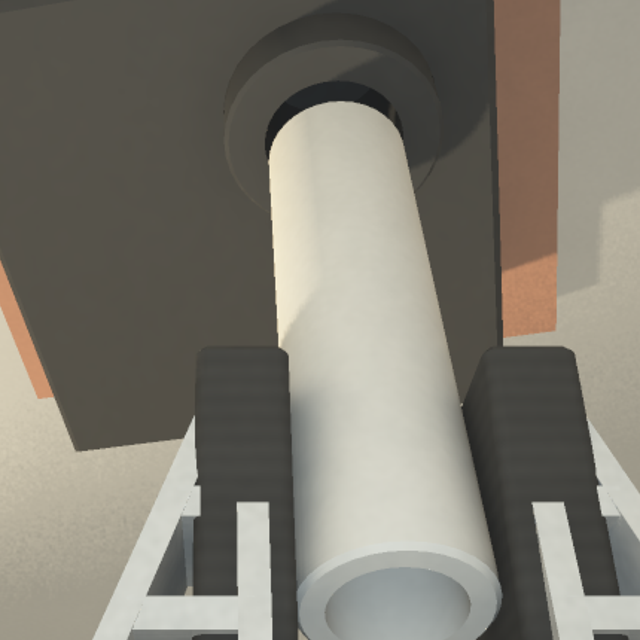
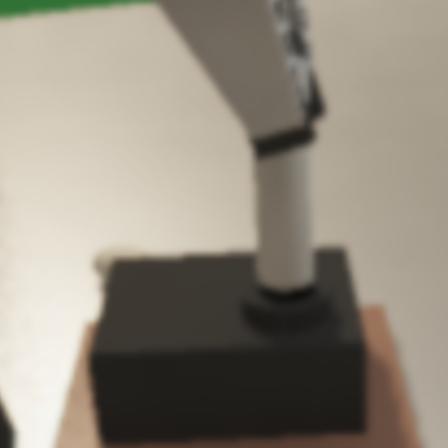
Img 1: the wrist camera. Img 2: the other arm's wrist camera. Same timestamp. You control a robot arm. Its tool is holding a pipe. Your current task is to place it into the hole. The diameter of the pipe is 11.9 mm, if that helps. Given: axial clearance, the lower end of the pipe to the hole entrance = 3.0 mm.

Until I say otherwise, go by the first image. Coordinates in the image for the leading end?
(336, 160)

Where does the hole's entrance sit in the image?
(333, 142)

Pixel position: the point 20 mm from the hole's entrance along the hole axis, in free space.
(353, 283)

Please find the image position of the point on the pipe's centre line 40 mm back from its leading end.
(385, 522)

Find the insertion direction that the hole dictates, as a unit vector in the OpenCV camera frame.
[0.00, -0.65, 0.76]

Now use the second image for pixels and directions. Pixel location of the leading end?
(286, 276)

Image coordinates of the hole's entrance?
(286, 289)

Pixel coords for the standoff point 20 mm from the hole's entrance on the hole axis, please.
(283, 201)

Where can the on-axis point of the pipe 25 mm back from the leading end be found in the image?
(281, 164)

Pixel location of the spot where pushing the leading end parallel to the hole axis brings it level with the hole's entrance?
(286, 289)

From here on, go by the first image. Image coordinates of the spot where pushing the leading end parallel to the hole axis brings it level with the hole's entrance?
(334, 142)
